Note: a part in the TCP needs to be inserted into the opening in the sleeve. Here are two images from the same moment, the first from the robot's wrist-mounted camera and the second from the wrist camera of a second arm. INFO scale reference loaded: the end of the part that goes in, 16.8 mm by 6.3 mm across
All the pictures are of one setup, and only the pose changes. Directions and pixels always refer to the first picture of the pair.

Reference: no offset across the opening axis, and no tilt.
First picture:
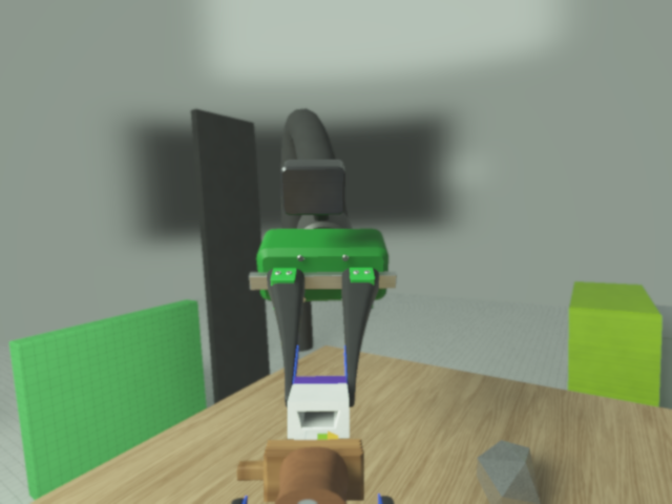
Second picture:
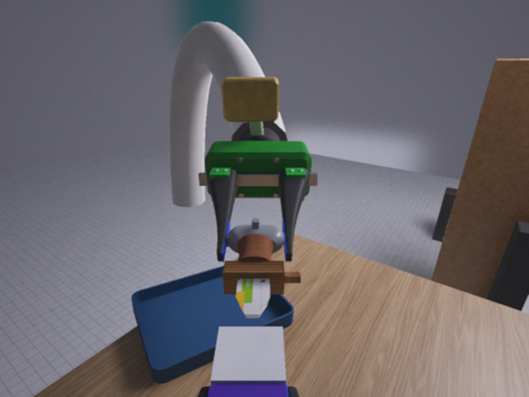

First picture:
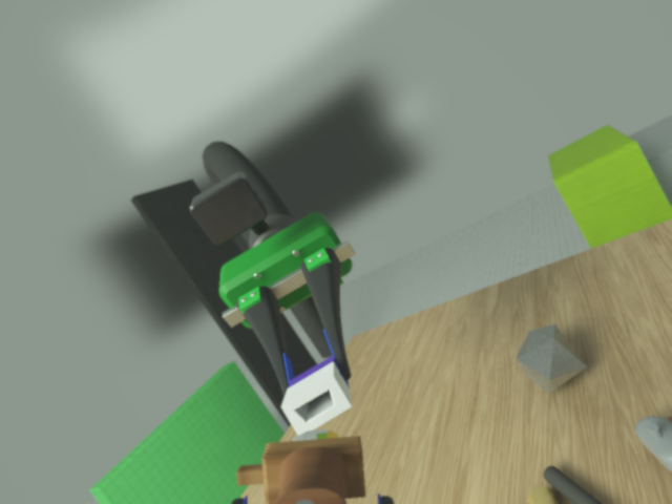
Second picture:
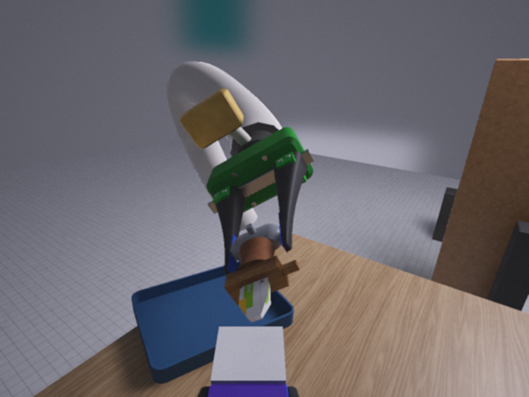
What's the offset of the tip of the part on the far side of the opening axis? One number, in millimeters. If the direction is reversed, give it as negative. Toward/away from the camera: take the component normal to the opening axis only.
4.5
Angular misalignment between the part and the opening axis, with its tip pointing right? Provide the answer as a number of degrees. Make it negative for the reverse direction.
0
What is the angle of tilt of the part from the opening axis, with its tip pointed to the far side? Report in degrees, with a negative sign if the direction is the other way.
0
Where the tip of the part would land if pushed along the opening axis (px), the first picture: (318, 417)

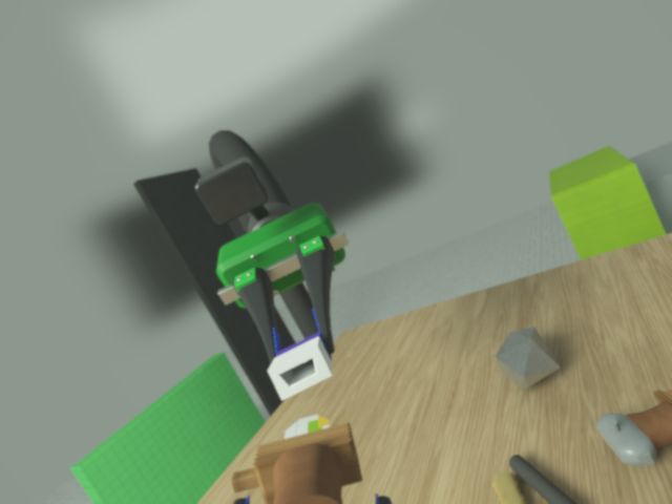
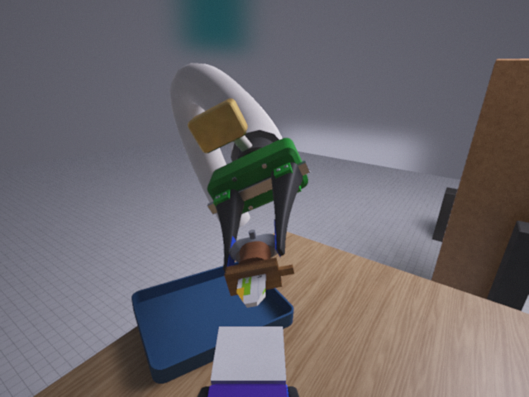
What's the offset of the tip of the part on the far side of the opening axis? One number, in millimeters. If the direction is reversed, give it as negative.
8.2
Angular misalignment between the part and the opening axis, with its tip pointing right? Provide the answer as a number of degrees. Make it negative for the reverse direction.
-4
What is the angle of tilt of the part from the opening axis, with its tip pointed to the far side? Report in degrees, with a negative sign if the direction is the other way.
-7
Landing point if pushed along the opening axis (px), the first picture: (312, 393)

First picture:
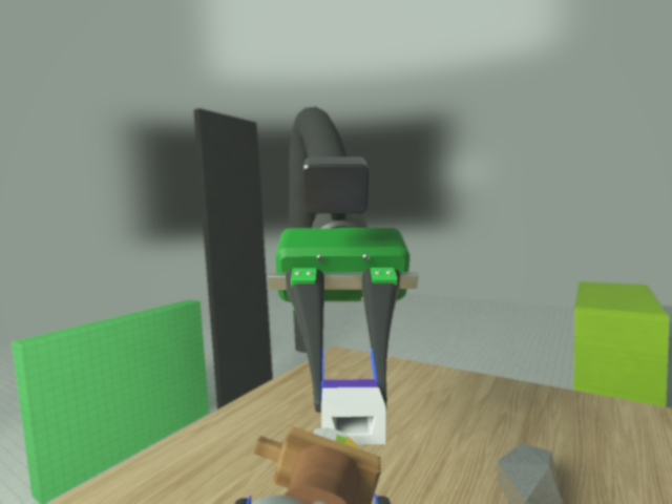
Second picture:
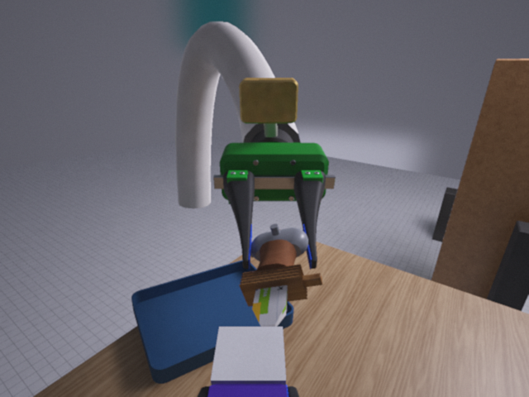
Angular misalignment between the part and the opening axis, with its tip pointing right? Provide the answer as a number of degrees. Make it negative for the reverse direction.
7
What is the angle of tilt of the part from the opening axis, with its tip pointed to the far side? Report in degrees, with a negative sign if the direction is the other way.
1
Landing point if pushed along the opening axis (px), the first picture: (335, 426)

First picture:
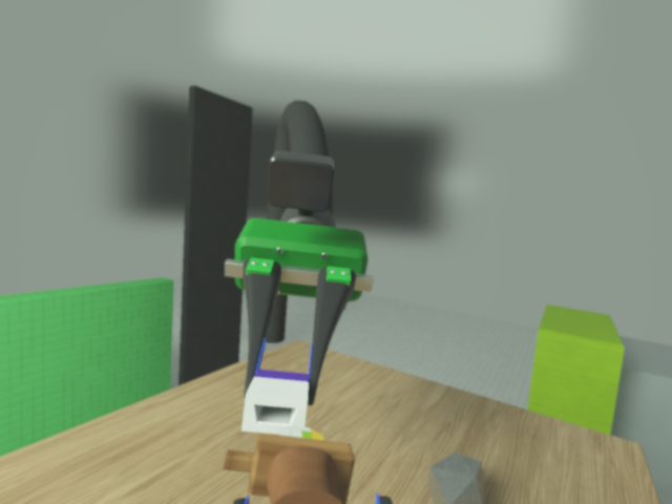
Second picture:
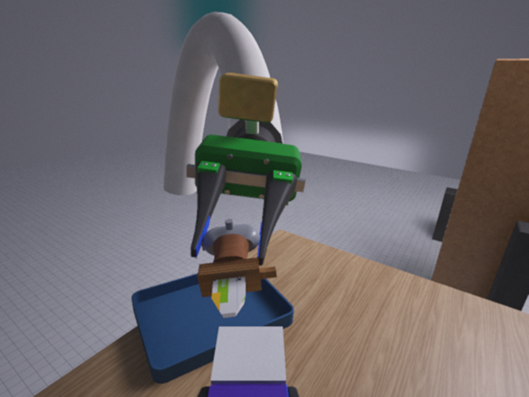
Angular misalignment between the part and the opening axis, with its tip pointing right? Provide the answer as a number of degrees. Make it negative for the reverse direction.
-5
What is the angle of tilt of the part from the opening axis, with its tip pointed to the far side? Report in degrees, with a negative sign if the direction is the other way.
-1
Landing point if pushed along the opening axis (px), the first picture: (299, 416)
